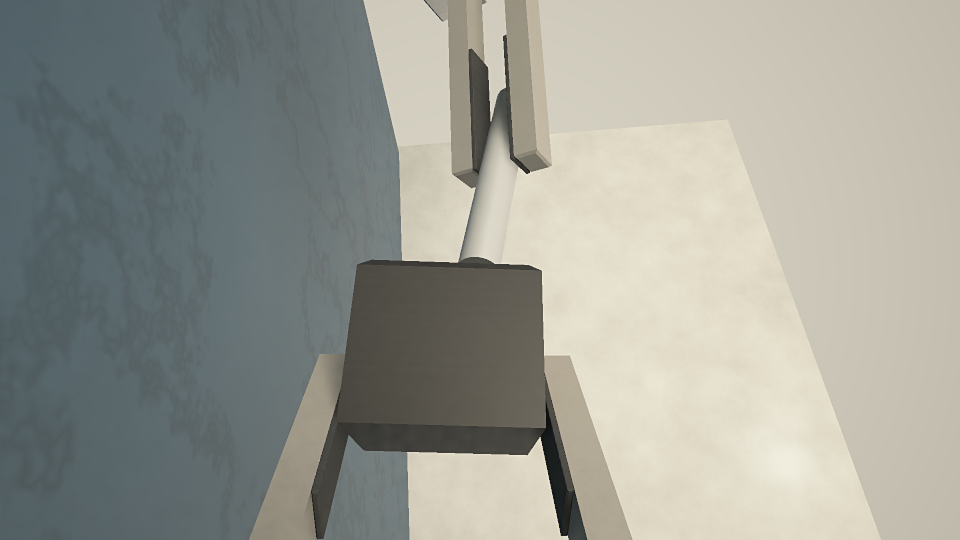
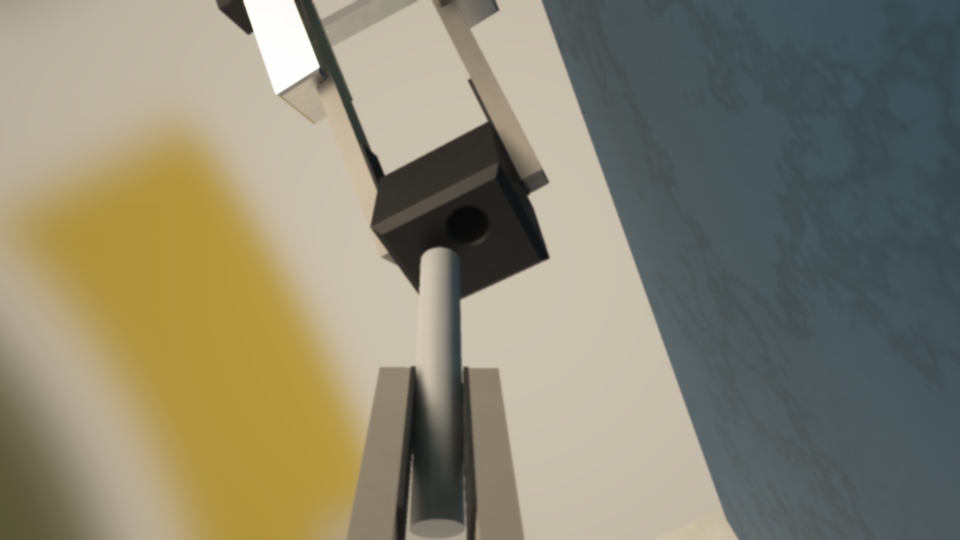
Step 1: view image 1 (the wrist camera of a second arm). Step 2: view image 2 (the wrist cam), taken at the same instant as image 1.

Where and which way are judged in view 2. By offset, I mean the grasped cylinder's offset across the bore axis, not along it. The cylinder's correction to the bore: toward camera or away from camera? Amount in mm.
Toward camera, 7.1 mm.
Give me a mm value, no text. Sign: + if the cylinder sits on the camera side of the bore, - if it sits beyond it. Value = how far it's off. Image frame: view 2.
-7.1
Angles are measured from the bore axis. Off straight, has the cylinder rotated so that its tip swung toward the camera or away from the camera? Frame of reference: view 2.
Toward the camera
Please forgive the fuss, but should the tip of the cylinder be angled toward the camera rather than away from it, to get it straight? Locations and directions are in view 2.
No
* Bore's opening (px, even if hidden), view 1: (432, 279)
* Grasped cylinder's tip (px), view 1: (478, 271)
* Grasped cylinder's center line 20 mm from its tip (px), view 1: (491, 206)
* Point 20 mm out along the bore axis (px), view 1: (437, 198)
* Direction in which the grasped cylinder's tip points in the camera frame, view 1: [-0.15, 0.77, -0.62]
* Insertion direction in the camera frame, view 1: [-0.02, 0.90, -0.44]
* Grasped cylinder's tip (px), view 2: (440, 261)
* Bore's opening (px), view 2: (468, 226)
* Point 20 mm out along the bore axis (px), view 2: (472, 270)
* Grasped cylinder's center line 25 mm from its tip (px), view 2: (439, 346)
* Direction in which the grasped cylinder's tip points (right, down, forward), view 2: [-0.04, -0.73, 0.68]
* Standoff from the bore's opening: 0.39 cm
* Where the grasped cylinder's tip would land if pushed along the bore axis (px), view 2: (440, 253)
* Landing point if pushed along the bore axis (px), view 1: (477, 287)
